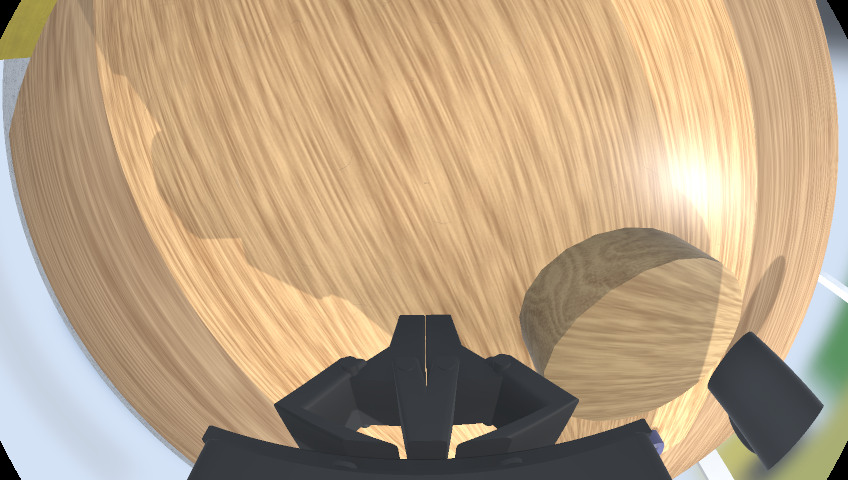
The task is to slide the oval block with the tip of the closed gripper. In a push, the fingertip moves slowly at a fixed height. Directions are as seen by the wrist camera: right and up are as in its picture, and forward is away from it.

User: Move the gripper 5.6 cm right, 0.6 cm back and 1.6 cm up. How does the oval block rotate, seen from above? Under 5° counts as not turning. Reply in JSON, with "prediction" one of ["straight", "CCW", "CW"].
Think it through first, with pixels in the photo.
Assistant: The push goes from (425, 339) to (579, 294).
In the photo, it goes mostly right.
The center of mass is at (651, 332). Projected to the push's height, it's at (648, 328).
The push's line passes above the center of mass.
Pushing right, above the center of mass, turns it clockwise.
Answer: {"prediction": "CW"}
